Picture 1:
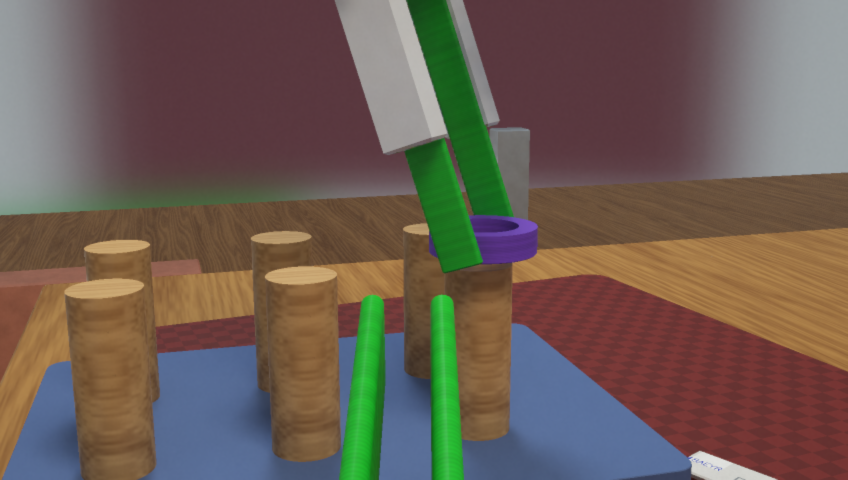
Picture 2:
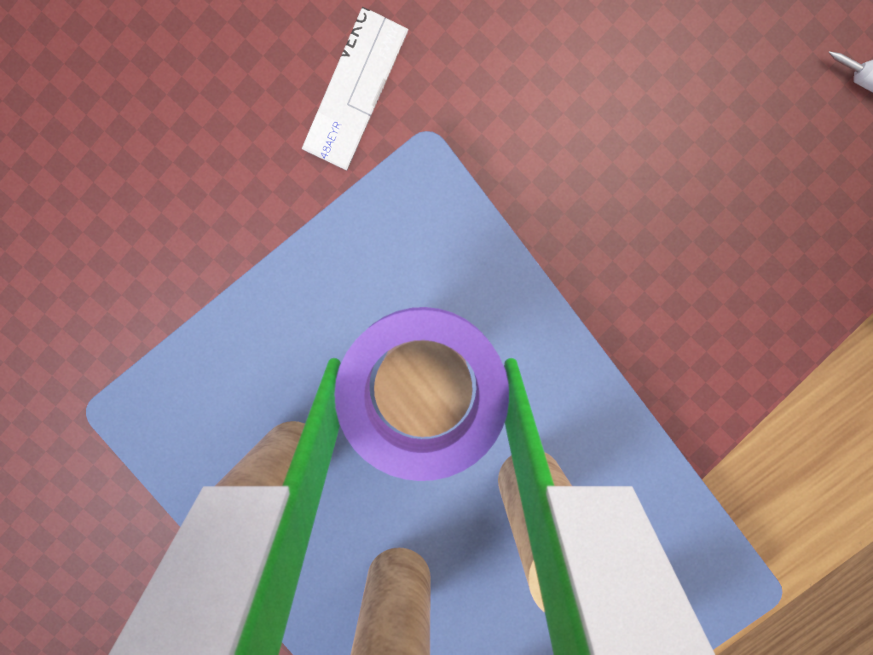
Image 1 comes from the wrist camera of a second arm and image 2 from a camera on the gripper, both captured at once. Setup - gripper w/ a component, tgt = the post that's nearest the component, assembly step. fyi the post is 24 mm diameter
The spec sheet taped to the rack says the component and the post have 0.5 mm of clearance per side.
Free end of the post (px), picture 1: (478,263)
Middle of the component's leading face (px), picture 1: (482,251)
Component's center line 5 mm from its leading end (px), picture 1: (482,237)
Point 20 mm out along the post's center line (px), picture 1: (479,207)
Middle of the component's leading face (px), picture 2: (422,387)
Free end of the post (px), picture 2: (423,389)
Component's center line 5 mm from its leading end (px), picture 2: (422,392)
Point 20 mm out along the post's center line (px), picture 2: (421,411)
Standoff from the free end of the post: 4.4 mm
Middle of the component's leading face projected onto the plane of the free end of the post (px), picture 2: (423,383)
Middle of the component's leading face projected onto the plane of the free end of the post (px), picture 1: (482,263)

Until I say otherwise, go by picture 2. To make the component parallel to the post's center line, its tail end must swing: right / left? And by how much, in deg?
0 degrees

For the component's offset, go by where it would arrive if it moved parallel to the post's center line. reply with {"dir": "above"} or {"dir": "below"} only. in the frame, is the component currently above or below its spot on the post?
{"dir": "above"}

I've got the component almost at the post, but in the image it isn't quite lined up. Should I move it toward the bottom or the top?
bottom
